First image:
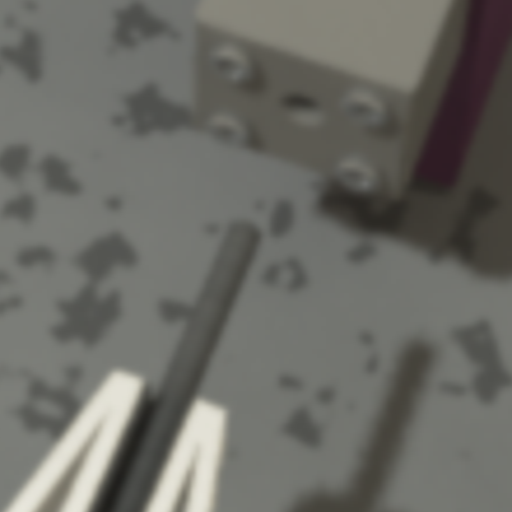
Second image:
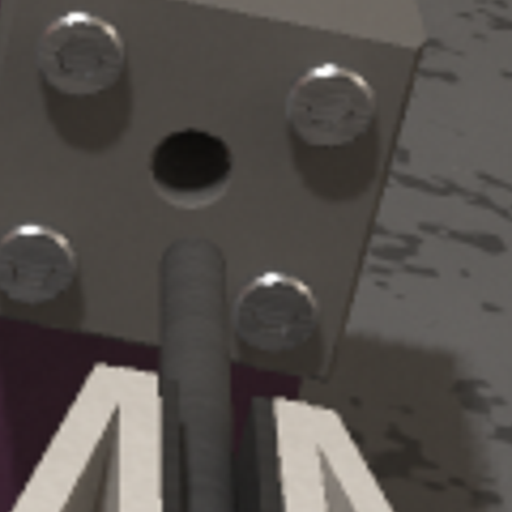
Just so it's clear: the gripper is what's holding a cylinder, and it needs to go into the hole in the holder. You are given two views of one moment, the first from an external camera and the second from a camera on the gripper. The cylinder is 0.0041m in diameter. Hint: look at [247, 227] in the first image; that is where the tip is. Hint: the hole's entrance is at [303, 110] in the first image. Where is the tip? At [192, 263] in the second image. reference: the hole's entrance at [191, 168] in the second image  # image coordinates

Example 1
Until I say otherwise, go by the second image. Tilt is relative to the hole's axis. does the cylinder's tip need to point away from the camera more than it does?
yes
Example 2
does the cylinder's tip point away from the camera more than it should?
no
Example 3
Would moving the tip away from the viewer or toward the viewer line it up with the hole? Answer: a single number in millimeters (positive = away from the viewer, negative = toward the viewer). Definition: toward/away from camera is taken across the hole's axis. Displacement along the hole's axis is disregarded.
1.4
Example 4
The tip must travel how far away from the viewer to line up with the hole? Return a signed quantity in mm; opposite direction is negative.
1.4
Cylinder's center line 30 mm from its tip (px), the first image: [150, 455]
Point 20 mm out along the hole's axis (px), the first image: [245, 246]
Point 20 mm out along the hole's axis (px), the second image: [195, 294]
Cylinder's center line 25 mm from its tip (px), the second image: [196, 469]
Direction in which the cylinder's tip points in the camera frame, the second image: [0.01, -0.43, 0.90]
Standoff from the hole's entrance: 18.4 mm
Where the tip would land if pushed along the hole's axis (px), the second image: [189, 149]
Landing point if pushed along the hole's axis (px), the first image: [300, 103]
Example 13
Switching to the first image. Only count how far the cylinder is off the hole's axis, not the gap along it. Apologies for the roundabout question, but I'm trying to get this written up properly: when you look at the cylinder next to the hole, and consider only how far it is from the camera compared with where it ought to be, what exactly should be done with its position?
Move it farther from the camera
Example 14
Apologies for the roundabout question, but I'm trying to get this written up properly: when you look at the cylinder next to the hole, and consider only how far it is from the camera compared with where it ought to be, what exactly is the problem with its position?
It's too close to the camera
